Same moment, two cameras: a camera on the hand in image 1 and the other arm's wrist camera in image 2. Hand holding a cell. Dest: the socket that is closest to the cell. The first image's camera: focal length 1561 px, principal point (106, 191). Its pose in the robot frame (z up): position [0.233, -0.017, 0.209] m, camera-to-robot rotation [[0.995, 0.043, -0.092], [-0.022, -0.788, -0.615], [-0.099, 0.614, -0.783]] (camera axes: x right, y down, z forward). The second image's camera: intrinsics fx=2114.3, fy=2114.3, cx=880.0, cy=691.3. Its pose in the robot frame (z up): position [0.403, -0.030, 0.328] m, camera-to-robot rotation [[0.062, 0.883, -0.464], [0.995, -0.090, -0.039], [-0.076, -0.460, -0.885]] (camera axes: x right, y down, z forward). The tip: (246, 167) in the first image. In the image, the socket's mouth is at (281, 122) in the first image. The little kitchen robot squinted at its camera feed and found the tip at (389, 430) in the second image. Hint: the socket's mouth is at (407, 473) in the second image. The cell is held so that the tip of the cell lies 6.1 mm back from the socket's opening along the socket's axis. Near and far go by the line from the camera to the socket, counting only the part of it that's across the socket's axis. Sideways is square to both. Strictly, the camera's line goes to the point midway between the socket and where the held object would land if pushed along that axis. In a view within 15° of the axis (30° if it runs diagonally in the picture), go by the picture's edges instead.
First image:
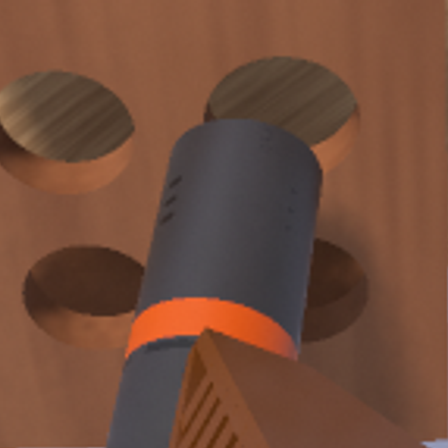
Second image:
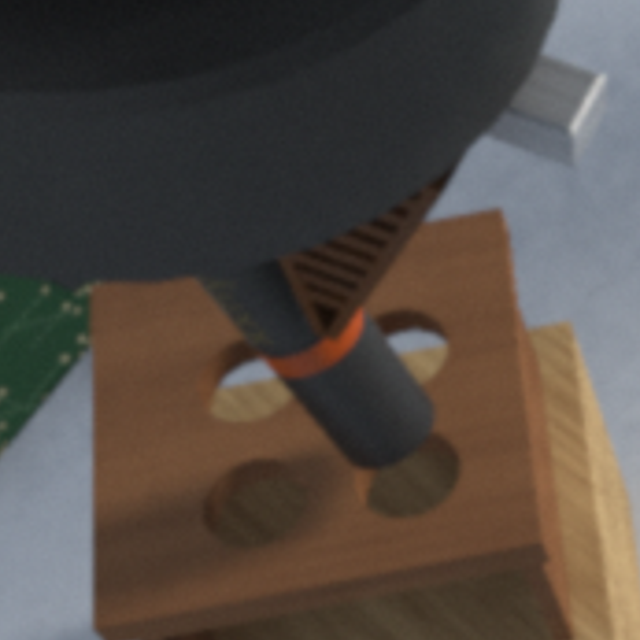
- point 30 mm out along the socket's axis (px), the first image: (277, 338)
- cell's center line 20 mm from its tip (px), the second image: (314, 335)
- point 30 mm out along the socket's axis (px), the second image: (343, 342)
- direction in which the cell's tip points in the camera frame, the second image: [0.30, 0.52, 0.80]
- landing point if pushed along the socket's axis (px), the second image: (402, 455)
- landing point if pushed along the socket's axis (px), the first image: (248, 128)
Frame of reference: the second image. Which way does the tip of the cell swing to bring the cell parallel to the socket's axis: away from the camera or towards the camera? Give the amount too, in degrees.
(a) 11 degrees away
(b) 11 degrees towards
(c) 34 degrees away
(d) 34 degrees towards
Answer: a
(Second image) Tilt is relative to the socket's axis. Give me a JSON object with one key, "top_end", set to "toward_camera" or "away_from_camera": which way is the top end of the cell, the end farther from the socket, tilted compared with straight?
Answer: {"top_end": "away_from_camera"}
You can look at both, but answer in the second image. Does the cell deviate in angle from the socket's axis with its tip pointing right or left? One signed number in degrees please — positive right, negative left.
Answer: 9
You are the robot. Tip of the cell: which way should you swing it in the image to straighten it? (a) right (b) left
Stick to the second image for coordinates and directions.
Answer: b
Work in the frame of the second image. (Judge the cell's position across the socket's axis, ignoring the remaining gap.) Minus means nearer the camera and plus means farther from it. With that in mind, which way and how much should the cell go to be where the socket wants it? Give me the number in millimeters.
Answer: -3.3 mm
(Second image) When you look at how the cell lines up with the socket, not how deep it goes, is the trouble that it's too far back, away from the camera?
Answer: Yes
